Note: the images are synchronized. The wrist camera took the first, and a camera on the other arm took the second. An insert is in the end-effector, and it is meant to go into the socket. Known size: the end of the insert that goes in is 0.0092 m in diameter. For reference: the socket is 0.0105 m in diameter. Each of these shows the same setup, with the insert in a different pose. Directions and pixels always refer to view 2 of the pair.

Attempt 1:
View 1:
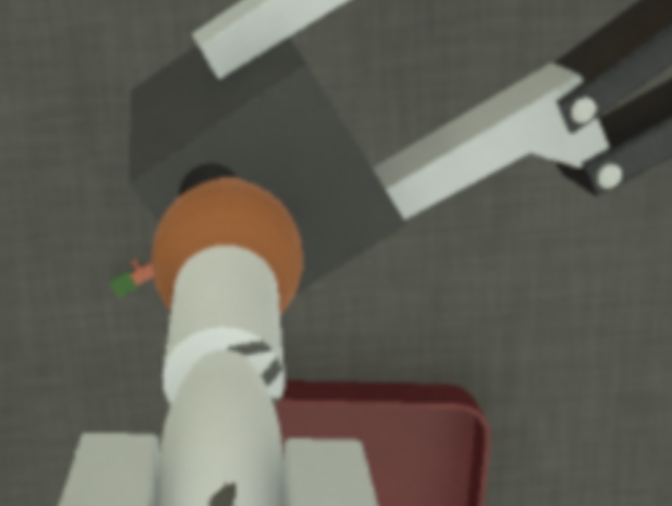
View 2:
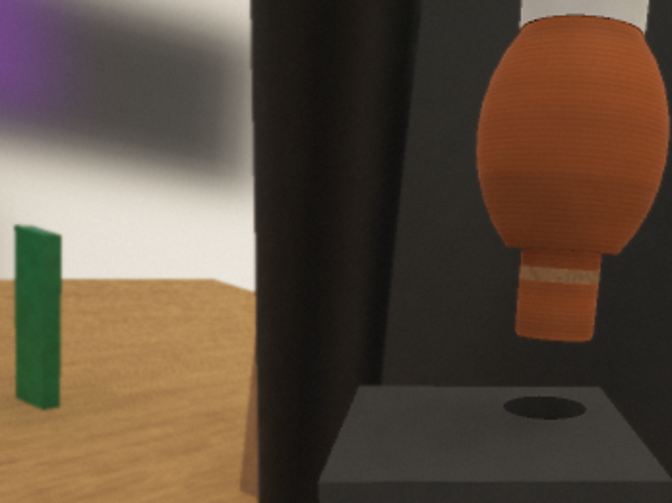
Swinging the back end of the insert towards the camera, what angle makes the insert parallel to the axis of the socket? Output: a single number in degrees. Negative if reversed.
5

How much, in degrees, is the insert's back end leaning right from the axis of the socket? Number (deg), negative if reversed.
2

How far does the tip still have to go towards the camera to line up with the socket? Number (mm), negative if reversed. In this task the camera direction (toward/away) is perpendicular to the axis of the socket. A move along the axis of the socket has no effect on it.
-2.8

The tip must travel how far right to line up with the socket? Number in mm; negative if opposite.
-0.6

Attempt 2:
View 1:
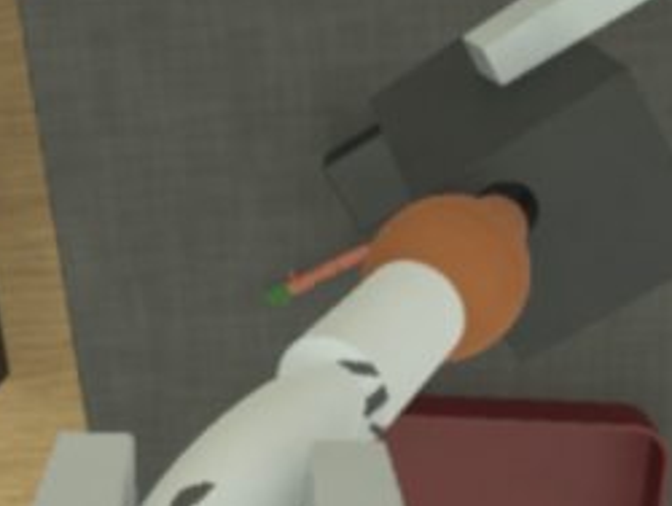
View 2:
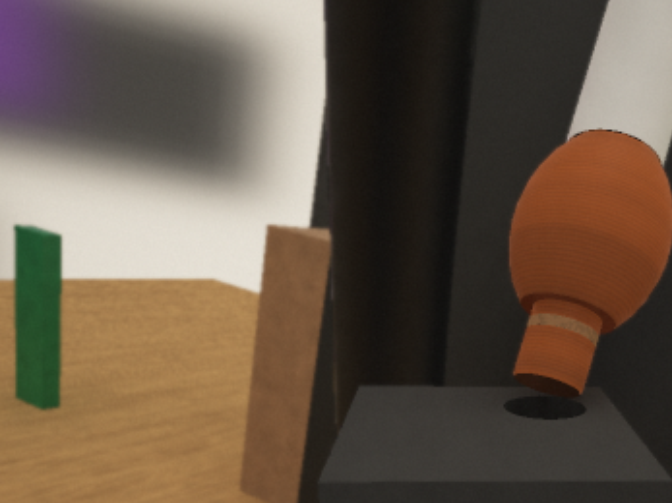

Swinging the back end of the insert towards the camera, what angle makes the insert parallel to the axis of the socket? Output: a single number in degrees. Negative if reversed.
29

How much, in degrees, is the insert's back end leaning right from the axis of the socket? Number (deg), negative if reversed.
13

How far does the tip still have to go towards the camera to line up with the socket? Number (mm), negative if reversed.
1.6

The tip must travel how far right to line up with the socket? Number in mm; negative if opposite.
-0.1

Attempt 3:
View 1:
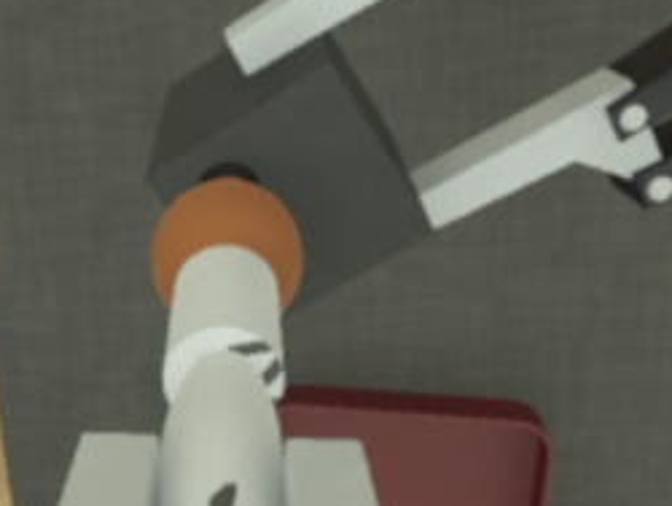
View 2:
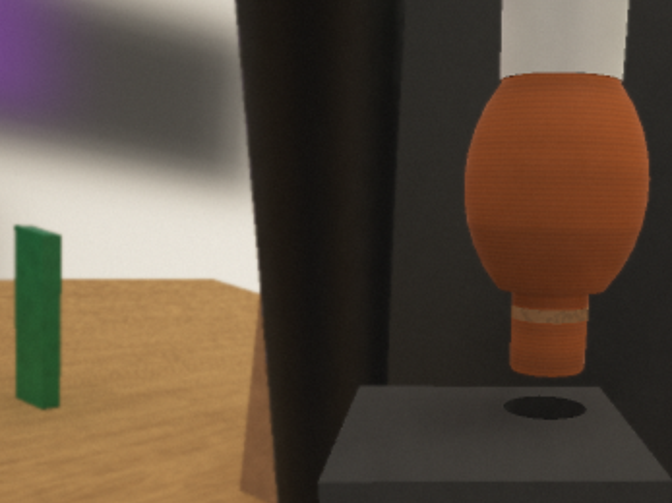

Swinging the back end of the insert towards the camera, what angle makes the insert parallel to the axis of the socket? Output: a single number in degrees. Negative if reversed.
0

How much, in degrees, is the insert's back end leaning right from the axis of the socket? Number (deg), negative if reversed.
0

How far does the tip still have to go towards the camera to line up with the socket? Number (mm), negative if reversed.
0.0

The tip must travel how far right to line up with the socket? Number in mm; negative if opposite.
0.0

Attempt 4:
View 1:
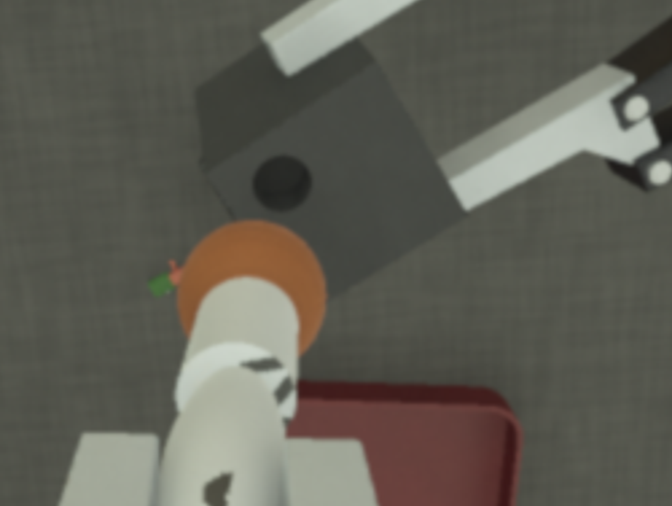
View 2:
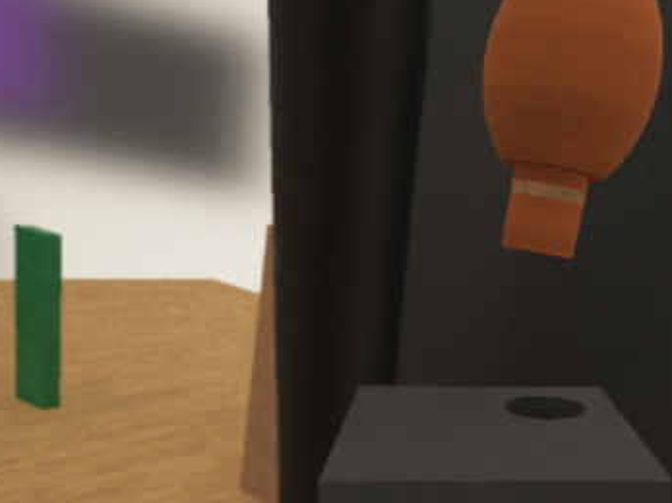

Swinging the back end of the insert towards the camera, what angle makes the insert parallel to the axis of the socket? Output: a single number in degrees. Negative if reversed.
4

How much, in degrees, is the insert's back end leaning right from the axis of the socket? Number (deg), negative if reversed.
9

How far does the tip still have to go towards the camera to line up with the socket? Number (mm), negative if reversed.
7.2

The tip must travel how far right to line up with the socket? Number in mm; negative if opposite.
1.9

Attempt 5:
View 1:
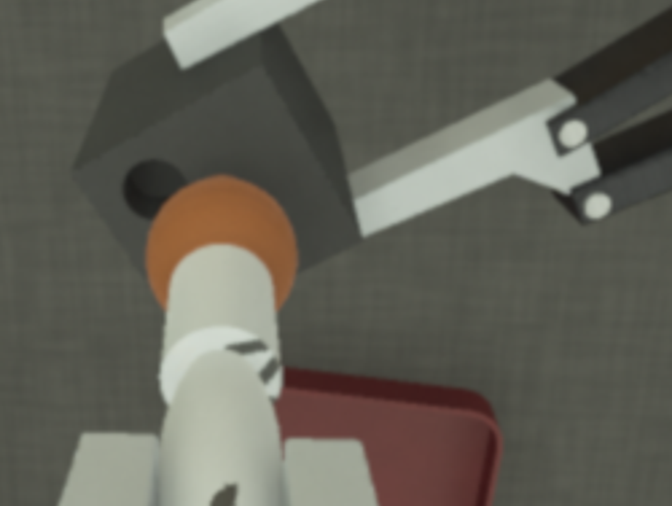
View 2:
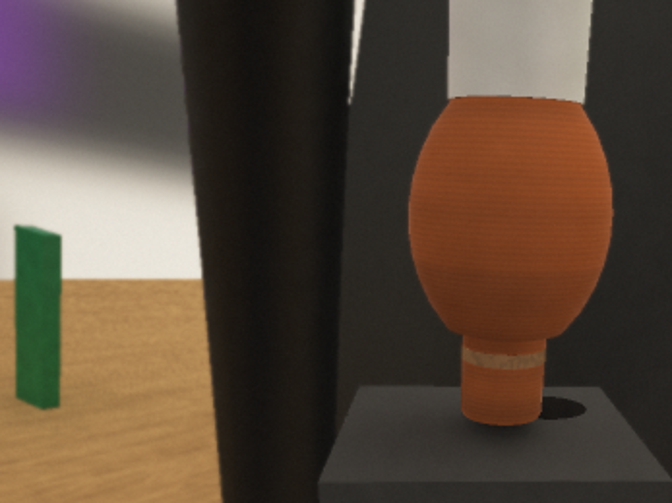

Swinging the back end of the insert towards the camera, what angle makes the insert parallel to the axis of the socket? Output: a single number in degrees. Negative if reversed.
-2

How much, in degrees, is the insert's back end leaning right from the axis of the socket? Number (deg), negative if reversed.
1

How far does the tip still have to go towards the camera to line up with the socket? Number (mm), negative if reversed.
-9.3

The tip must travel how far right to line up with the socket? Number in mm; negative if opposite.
5.3

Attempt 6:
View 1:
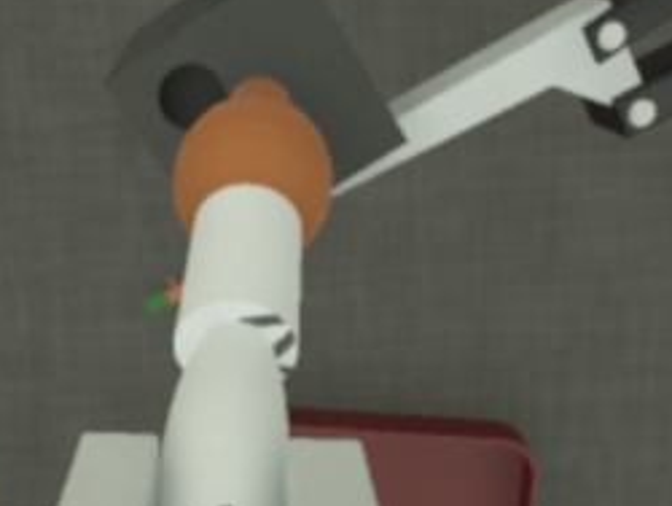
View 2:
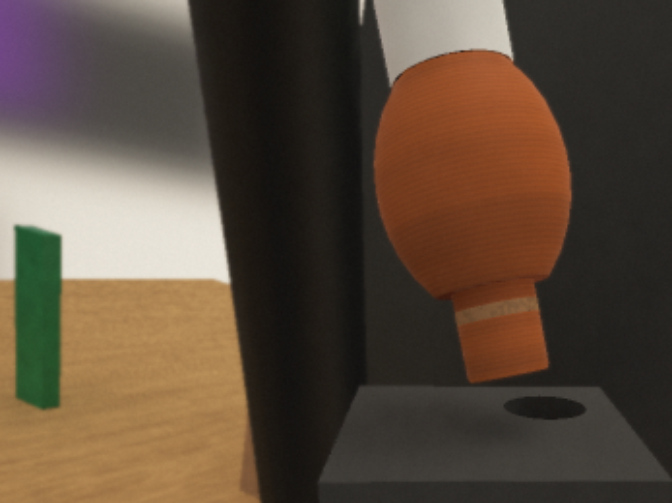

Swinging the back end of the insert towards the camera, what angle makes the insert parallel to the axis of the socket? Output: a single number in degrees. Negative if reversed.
12

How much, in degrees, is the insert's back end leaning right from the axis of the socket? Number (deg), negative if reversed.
-13

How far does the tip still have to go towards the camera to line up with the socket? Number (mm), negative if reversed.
-9.3

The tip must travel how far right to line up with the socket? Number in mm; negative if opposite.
4.4
